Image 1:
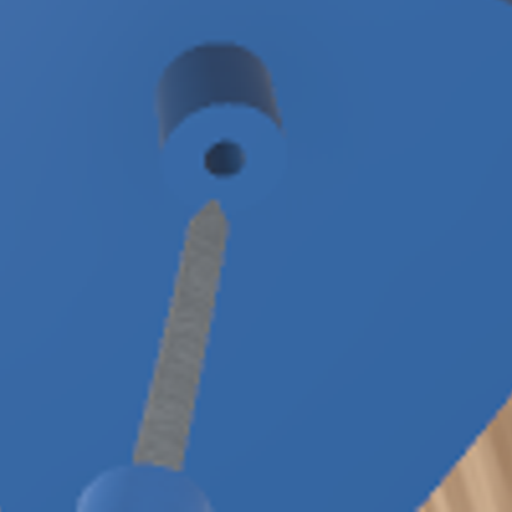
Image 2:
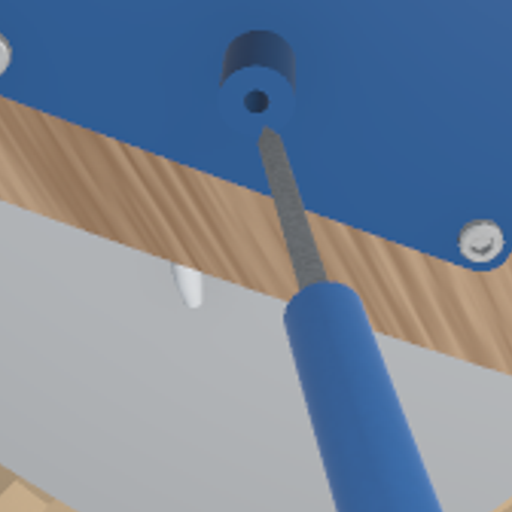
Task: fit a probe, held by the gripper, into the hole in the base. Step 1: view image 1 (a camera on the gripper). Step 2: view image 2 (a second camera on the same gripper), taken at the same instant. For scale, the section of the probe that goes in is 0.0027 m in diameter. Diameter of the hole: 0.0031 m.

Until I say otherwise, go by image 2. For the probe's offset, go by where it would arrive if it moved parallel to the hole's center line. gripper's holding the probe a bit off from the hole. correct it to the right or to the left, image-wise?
to the left
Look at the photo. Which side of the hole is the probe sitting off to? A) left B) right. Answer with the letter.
B
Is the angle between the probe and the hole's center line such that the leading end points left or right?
left
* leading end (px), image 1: (213, 201)
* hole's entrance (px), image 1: (224, 159)
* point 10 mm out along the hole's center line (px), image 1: (234, 221)
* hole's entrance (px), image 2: (256, 101)
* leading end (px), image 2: (265, 127)
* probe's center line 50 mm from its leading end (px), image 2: (351, 402)
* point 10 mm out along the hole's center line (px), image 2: (253, 139)
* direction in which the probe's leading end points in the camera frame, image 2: [-0.31, -0.49, 0.82]
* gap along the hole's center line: 7.1 mm
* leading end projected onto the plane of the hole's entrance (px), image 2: (266, 101)
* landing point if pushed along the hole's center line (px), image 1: (208, 158)
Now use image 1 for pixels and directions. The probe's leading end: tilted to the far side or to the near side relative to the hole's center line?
far side
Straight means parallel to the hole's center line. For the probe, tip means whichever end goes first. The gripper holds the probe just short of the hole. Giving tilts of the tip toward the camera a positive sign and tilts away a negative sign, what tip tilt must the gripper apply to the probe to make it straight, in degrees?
+1.7°
